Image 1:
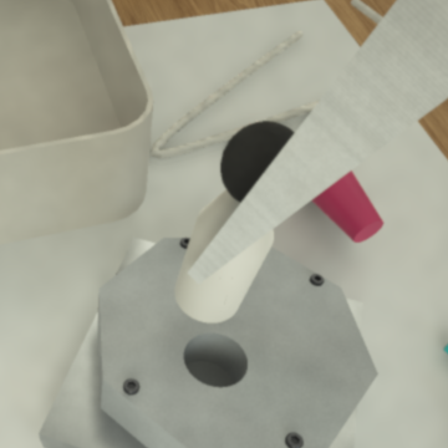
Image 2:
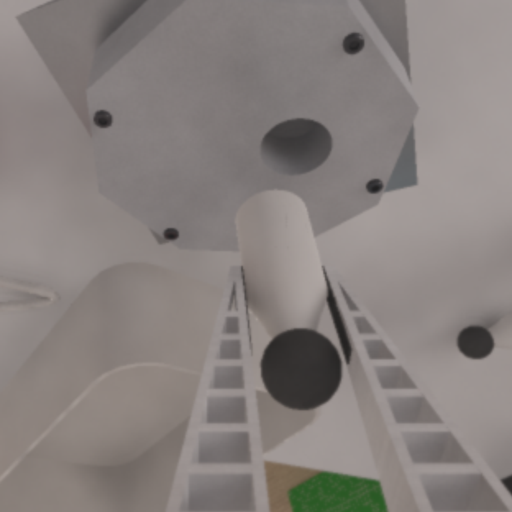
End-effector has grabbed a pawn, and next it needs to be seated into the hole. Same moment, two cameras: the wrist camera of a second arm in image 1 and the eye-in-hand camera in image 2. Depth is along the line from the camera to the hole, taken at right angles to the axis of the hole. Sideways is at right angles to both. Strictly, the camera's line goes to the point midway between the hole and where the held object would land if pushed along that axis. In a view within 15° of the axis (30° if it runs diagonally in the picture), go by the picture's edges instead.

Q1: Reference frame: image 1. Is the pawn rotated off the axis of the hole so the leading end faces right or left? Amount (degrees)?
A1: 4° left

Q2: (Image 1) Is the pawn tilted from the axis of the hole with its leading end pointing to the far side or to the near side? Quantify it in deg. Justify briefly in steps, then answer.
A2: If it were straight, the pawn would be seen about 42° from end-on
It's seen about 38° from end-on
Its back end leans 42 - 38 = 4° to the near side, so its leading end points to the far side
Answer: 4° to the far side

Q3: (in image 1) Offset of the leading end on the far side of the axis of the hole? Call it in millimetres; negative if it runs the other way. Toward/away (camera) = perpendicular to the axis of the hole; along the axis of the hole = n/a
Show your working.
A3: Image 1: leading end at (206, 295), hole at (215, 359)
Image 2: leading end at (271, 216), hole at (295, 148)
Let g be the gap along the axis, d the offset away from image 1's camera, and s the offset to the right in image 1
s ≈ -11.3 mm
In image 1 it looks 21.5 mm out along the axis: 0.58 g + 0.81 d + 0.04 s = 21.5
In image 2 it looks -12.1 mm across the axis (right is positive): -1.0 d - 0.06 s = -12.1
Solving: g = 20.0 mm, d = 12.8 mm
Answer: 12.8

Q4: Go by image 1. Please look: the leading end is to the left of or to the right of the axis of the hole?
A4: Left
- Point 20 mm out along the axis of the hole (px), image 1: (227, 329)
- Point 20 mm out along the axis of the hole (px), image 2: (301, 187)
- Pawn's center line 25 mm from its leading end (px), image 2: (281, 268)
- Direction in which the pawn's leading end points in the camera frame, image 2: [-0.05, -0.74, 0.67]
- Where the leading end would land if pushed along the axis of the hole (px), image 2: (267, 178)
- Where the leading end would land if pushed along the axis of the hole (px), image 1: (197, 326)

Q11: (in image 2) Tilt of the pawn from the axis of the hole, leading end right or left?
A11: Left
